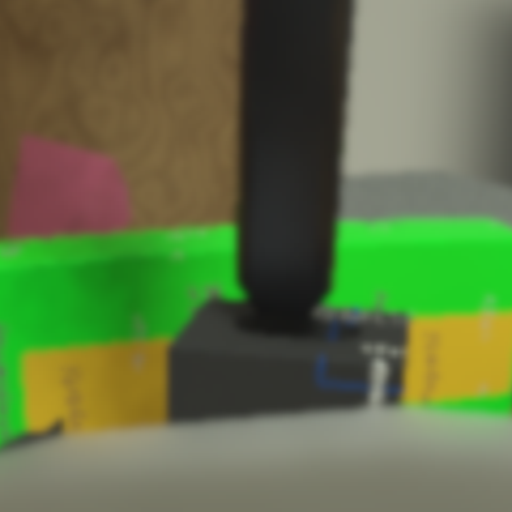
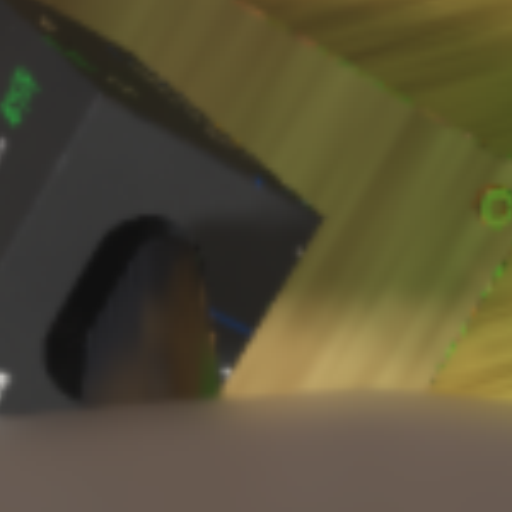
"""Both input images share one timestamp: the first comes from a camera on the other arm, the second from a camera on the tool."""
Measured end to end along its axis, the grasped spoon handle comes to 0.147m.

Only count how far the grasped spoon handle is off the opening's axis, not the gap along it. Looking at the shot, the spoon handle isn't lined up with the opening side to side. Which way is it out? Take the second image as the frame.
Right

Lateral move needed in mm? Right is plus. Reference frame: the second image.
-1 mm

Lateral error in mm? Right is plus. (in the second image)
1 mm

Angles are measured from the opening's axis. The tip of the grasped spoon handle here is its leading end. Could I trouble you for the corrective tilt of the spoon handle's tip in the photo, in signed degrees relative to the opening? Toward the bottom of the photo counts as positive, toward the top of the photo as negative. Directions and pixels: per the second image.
-5.7°

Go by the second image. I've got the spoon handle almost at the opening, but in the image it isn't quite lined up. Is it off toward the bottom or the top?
top

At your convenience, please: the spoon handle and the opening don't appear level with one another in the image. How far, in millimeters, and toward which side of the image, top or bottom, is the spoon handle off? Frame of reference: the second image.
Toward the top, 2 mm

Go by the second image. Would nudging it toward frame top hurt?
Yes

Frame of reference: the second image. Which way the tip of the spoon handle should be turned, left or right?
It should be turned to the left.

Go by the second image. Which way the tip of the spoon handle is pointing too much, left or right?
It points too much to the right.
